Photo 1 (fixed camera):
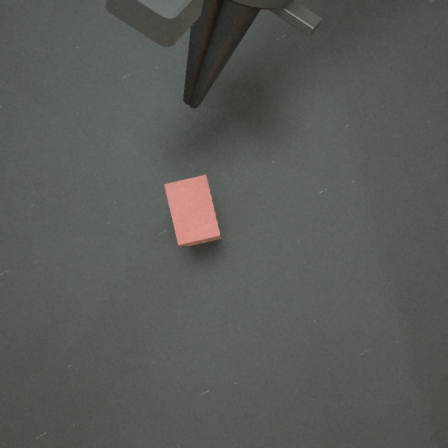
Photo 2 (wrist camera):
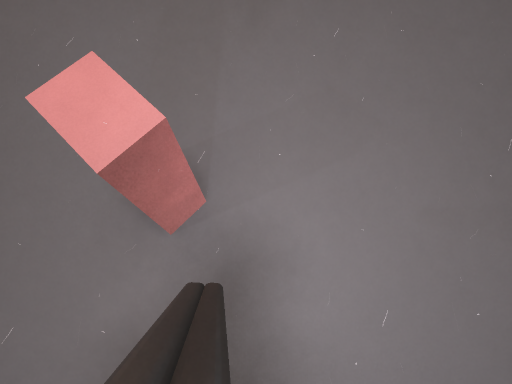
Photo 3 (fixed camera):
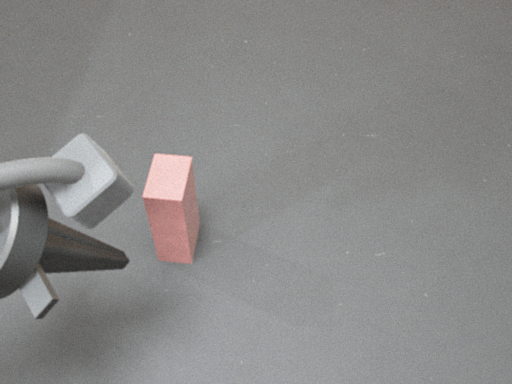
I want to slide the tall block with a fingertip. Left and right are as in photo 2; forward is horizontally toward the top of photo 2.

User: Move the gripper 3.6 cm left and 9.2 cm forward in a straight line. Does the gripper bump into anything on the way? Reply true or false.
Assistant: true
